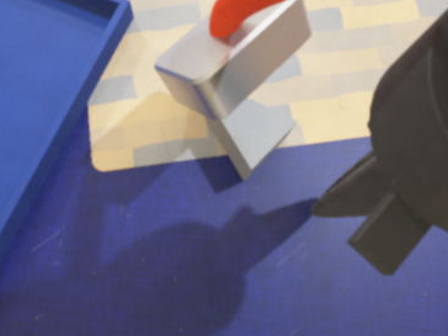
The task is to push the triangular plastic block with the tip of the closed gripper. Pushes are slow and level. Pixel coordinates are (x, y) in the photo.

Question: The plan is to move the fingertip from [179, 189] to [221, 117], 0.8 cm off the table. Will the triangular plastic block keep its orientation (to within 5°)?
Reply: No.
